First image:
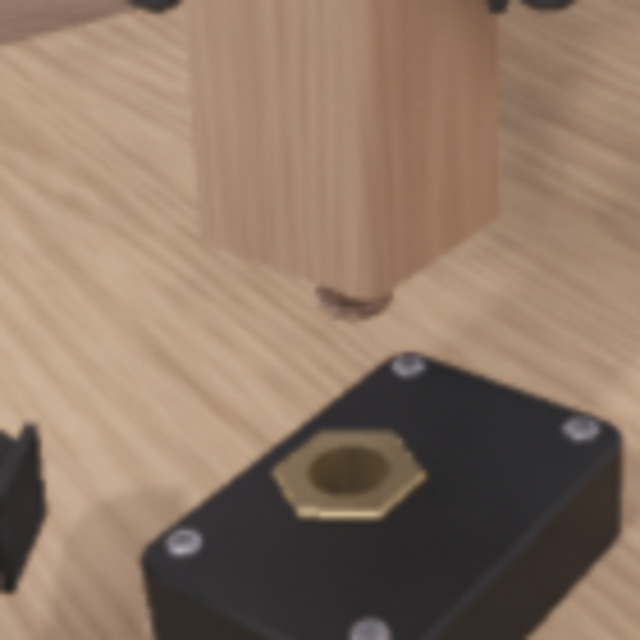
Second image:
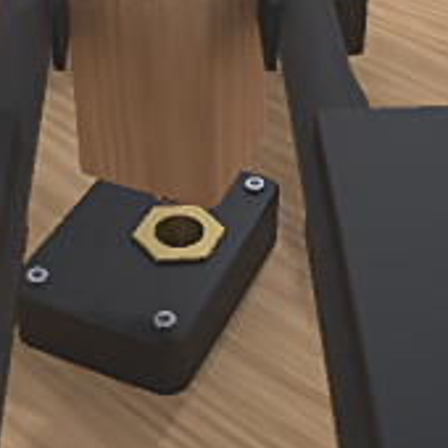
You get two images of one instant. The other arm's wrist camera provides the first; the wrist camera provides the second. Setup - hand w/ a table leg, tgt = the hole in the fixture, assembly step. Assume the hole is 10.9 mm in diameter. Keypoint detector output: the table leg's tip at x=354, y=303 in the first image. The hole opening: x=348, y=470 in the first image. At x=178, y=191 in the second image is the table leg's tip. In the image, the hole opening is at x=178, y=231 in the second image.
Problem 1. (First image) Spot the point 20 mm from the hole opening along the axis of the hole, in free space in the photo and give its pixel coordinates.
x=337, y=340

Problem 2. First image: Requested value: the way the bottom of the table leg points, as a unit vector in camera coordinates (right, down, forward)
[0.02, 0.88, 0.48]

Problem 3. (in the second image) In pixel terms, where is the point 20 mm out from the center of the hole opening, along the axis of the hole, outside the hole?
x=178, y=158

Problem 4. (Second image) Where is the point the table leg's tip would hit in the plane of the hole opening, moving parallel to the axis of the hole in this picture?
x=179, y=262

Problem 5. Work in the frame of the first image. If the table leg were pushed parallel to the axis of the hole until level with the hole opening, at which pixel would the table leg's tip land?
x=364, y=426

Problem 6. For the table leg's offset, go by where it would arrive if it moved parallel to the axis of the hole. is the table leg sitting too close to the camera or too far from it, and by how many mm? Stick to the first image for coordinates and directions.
too far from the camera, 9 mm

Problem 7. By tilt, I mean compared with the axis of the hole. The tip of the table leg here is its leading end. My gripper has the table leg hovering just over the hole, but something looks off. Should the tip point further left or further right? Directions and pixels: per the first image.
Further right.

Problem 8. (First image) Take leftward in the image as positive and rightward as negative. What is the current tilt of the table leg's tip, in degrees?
2°

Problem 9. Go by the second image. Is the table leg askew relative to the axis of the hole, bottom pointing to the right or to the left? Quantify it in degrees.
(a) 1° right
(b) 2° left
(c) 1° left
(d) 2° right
d
